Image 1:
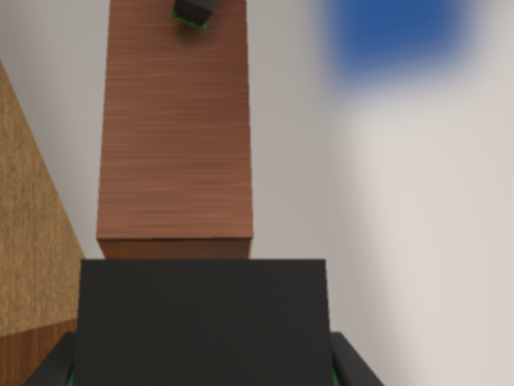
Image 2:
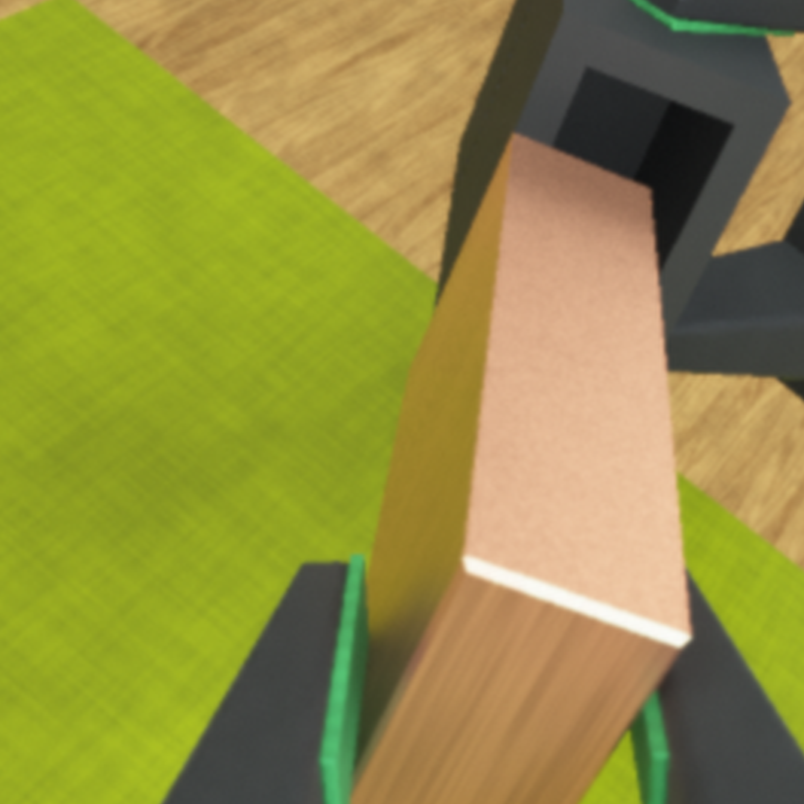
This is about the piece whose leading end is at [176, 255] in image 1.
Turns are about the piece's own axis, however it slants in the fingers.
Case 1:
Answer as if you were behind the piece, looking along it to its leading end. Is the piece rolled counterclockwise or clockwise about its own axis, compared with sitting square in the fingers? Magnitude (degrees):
clockwise, 23°

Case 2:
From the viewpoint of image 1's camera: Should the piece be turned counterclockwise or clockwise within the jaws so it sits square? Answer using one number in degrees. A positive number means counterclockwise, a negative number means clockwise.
-23

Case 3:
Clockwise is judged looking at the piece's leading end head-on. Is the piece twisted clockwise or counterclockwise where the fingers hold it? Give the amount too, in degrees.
counterclockwise, 23°

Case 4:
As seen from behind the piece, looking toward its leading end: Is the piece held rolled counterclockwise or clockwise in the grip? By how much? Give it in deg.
clockwise, 23°
